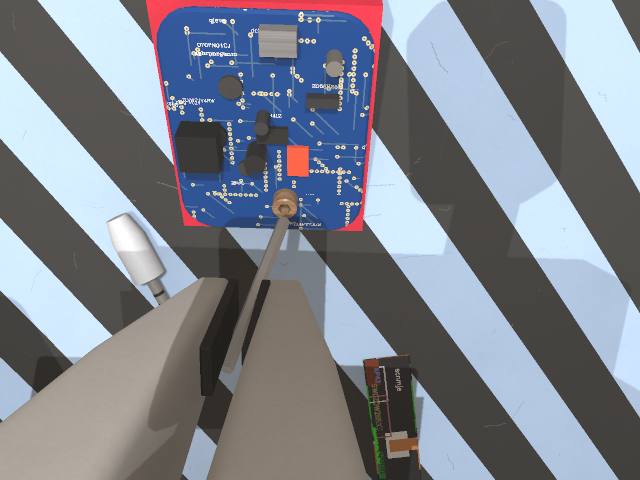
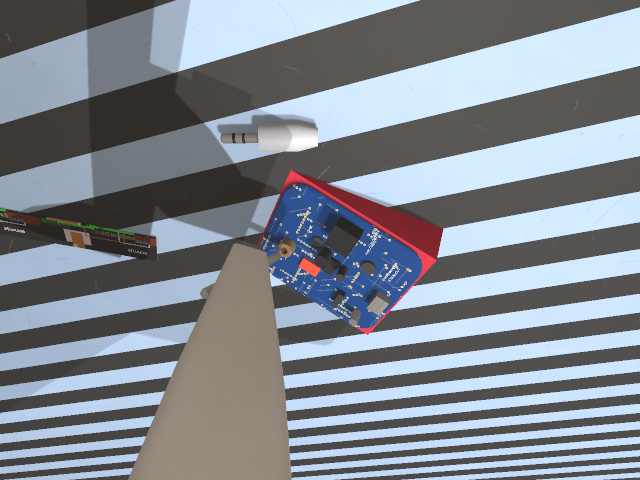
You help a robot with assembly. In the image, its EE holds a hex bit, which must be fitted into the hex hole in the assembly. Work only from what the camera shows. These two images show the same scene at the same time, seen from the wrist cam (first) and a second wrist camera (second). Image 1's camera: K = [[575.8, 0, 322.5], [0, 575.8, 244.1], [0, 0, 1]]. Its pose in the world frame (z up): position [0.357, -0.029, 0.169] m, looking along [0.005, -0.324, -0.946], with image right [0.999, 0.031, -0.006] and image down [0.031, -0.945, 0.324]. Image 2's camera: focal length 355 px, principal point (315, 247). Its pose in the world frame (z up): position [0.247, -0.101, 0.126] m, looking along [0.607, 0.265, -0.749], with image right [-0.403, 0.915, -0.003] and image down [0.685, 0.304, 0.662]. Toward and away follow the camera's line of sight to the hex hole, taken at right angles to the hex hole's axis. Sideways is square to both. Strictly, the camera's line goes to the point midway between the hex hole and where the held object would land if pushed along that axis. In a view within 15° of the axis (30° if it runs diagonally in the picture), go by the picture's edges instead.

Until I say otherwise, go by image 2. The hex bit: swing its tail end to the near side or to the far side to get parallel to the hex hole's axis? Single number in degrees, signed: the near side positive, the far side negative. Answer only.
-11
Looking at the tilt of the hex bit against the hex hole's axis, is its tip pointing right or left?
right
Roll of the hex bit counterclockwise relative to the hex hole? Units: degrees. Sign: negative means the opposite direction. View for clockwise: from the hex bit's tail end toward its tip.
0
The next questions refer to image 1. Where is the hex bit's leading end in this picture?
(284, 220)
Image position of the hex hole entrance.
(284, 209)
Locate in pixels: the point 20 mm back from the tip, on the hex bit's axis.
(261, 277)
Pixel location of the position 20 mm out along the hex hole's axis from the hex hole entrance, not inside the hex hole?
(279, 257)
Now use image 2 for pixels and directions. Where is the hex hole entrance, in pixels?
(283, 250)
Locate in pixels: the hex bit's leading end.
(278, 255)
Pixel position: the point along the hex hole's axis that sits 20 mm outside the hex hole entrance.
(261, 277)
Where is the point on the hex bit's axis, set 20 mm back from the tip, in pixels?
(252, 269)
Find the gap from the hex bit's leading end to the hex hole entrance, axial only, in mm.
4.2
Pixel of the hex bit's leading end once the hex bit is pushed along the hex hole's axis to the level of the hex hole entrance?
(282, 250)
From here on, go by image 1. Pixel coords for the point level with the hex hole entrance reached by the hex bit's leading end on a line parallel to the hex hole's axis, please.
(285, 210)
